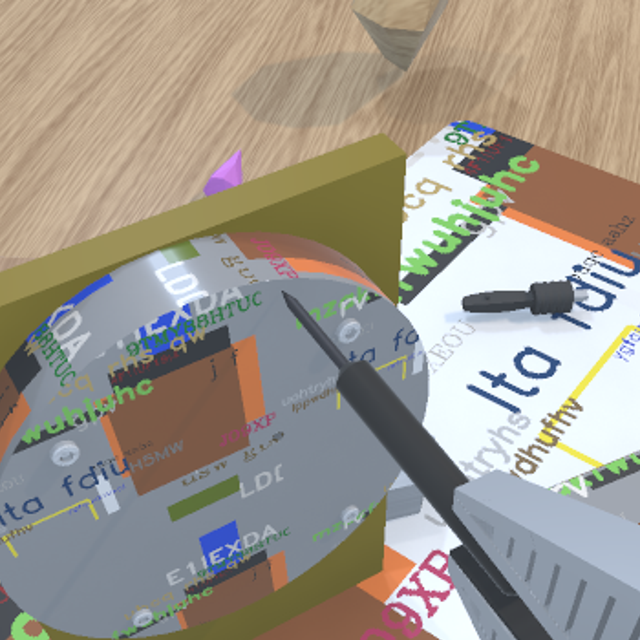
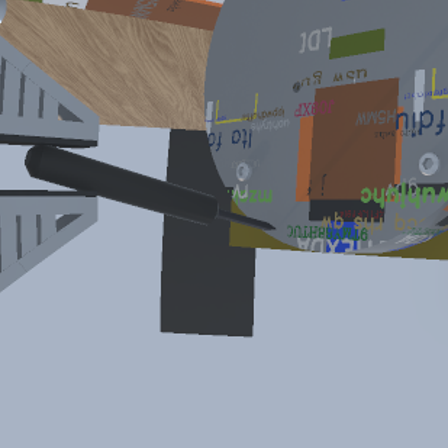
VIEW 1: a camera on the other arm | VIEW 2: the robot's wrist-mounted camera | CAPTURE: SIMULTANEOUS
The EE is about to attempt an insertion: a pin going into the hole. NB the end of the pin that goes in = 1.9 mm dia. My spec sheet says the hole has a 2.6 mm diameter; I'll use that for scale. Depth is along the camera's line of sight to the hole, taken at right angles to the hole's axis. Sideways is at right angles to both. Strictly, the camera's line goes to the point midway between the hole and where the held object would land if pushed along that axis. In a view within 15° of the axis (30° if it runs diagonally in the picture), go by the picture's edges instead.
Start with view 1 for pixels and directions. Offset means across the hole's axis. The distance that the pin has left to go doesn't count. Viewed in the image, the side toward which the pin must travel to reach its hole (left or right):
Left
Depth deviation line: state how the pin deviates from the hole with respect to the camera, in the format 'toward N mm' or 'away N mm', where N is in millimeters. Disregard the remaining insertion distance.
toward 29.1 mm
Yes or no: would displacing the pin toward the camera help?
No
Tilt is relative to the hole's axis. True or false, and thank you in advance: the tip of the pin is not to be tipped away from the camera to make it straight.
False
